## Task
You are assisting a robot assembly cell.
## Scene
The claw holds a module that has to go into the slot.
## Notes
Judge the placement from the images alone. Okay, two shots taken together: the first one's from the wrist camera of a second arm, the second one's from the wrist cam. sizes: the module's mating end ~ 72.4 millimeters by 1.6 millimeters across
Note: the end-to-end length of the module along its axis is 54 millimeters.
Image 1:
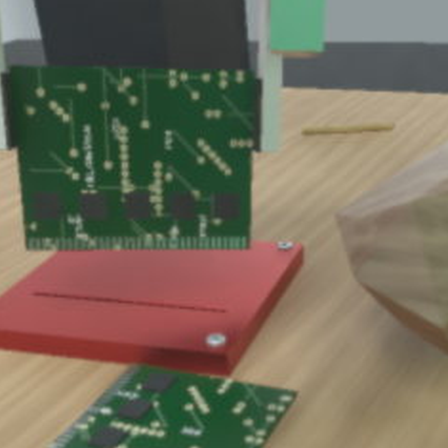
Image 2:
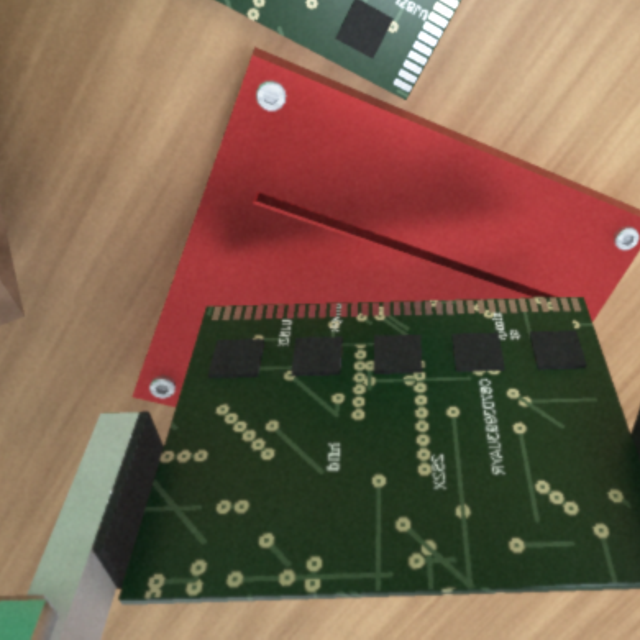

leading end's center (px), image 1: (140, 249)
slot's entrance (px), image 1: (125, 301)
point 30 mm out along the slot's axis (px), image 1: (109, 215)
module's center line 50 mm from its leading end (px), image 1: (134, 82)
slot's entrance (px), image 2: (420, 254)
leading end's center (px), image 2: (395, 303)
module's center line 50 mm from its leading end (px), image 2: (400, 564)
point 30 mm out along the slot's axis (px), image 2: (448, 333)
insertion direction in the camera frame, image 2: [-0.15, -0.46, 0.88]
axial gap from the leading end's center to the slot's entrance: 17.1 mm
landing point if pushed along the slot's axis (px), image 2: (385, 261)
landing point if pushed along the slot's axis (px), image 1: (148, 297)
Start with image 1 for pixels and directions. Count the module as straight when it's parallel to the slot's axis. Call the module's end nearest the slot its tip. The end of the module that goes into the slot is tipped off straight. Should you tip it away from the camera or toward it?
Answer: away
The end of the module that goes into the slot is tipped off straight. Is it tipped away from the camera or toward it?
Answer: toward
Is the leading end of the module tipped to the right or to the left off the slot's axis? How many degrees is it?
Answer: left, 7.8 degrees
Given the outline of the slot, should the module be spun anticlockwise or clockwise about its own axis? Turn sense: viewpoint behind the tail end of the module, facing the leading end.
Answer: clockwise
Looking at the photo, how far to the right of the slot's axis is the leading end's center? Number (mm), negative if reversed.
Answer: 7.7
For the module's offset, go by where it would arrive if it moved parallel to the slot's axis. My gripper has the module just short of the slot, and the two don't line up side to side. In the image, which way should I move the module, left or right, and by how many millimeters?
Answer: Left, 7.7 mm
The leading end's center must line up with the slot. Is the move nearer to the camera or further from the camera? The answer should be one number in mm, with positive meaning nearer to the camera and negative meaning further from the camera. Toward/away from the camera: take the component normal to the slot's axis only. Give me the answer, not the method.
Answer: 0.4
